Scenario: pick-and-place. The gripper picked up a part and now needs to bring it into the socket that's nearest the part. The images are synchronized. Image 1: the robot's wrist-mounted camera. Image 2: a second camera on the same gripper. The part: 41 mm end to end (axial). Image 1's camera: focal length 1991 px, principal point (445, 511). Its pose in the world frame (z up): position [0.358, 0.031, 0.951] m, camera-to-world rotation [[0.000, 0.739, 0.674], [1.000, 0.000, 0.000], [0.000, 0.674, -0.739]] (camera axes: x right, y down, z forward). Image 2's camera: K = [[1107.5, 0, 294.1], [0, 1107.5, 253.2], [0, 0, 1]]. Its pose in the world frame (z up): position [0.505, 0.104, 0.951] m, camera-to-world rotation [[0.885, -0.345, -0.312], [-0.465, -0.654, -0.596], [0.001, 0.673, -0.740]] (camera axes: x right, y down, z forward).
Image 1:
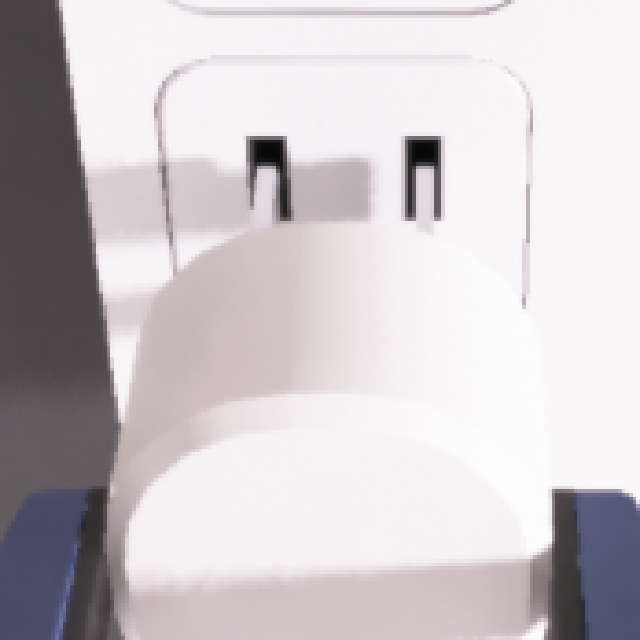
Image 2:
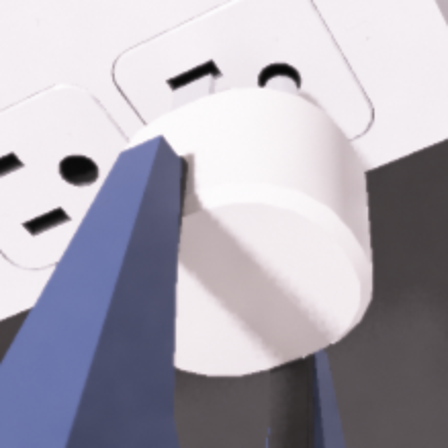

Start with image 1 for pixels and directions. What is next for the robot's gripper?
It's lined up and straight, so push it straight in.
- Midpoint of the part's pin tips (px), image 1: (349, 250)
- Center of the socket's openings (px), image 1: (348, 231)
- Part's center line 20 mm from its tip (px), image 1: (340, 402)
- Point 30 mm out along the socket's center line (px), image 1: (333, 466)
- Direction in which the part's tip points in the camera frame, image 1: [0.00, -0.67, 0.74]
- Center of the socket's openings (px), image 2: (245, 96)
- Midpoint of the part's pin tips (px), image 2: (246, 103)
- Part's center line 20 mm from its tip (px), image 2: (241, 187)
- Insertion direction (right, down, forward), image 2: [0.00, -0.67, 0.74]
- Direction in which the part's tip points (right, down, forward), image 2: [0.00, -0.67, 0.74]
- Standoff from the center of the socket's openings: 2.3 mm
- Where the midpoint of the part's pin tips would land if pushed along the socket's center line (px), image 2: (246, 94)
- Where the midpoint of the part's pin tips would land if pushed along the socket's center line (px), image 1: (350, 235)
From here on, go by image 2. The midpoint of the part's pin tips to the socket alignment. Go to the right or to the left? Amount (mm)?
0.2 mm left
